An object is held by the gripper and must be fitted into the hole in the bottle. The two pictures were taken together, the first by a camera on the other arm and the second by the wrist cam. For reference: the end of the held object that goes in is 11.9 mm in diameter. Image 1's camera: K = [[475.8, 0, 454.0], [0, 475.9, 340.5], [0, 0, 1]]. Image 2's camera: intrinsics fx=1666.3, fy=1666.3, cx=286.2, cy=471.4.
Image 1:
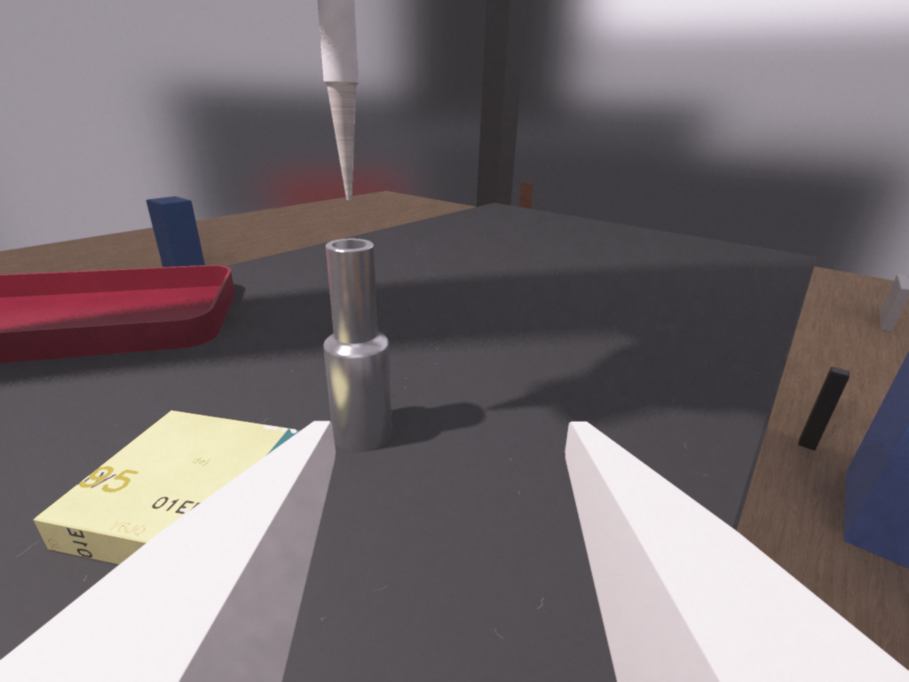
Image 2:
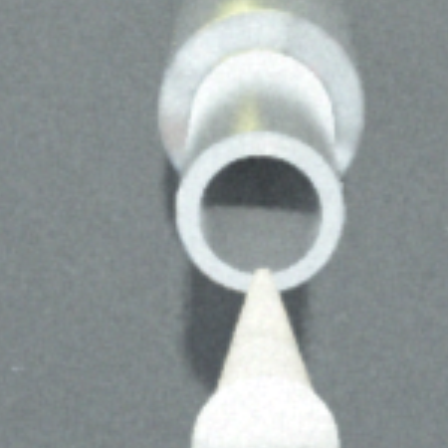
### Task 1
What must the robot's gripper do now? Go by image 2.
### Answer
It's lined up and straight, so guide it straight in.
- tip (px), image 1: (349, 199)
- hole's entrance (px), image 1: (349, 244)
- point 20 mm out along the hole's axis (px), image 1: (346, 201)
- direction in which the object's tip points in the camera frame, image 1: [-0.03, 0.90, 0.44]
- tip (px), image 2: (262, 277)
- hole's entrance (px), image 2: (260, 215)
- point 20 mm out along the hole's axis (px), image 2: (259, 266)
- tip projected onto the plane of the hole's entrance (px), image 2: (263, 224)
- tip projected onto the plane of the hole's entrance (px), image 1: (352, 244)
